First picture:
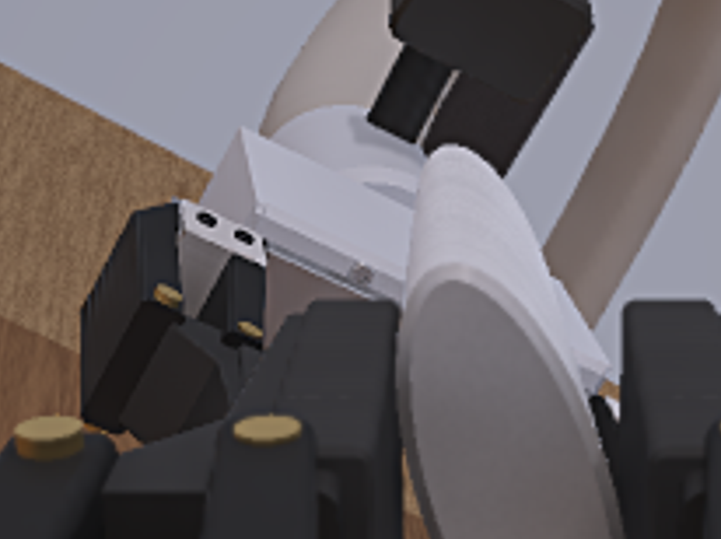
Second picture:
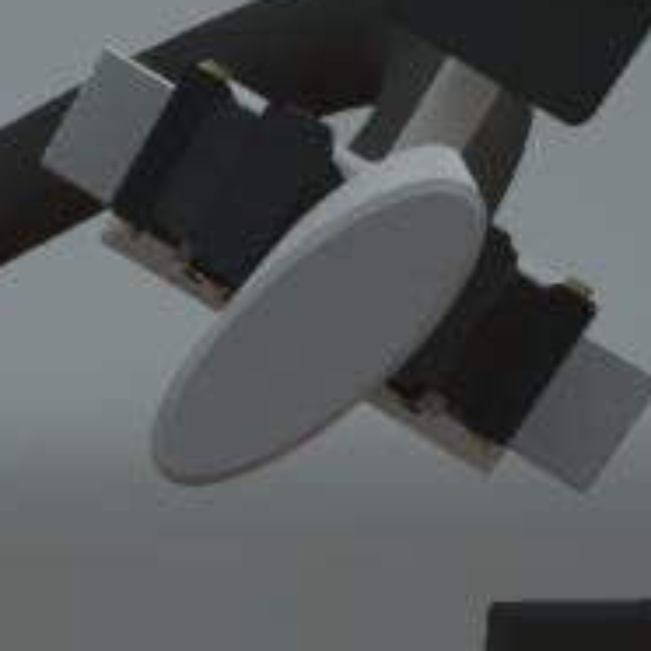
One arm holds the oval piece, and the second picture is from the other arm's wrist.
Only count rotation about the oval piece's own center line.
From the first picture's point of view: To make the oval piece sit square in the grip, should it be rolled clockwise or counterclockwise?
clockwise
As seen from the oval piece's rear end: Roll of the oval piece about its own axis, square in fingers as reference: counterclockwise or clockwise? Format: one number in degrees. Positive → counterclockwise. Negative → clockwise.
+17.6
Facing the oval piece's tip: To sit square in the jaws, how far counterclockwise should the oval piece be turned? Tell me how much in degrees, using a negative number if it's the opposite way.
+17.6
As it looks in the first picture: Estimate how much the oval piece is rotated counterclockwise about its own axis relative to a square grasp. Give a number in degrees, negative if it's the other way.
+17.6
